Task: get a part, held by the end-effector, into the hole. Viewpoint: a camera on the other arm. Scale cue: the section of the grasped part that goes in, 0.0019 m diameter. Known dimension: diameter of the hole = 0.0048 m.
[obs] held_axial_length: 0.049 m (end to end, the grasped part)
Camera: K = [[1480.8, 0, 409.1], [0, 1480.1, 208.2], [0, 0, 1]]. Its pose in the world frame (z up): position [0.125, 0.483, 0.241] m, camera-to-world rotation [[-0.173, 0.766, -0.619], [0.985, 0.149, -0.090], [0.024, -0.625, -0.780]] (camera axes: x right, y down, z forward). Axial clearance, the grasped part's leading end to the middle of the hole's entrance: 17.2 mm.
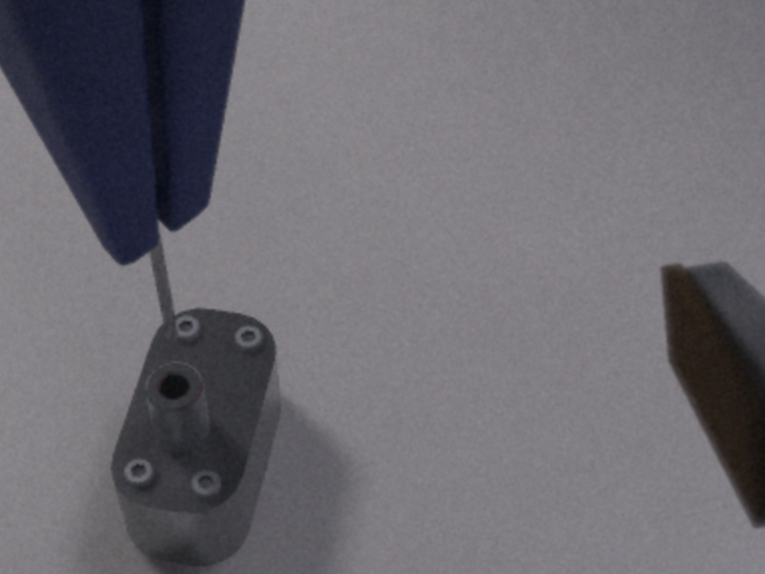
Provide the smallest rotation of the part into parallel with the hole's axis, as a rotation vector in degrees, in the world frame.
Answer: [3, -8, 0]

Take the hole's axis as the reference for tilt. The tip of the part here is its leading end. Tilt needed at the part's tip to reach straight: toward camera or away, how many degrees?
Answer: Toward, 9°

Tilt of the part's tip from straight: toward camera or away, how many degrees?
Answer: Away, 9°

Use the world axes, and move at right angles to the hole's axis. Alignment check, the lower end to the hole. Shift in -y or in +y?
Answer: -y

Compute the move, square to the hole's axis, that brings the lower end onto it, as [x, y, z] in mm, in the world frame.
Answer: [-2.5, -2.4, 0.0]

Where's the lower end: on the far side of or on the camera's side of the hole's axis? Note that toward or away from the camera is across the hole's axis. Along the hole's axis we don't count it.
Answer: Camera's side
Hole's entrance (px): [173, 385]
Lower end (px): [173, 341]
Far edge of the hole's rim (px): [171, 373]
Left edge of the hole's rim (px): [159, 388]
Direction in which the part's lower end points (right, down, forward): [-0.06, 0.50, 0.86]
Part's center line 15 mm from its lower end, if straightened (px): [163, 284]
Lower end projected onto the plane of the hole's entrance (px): [184, 400]
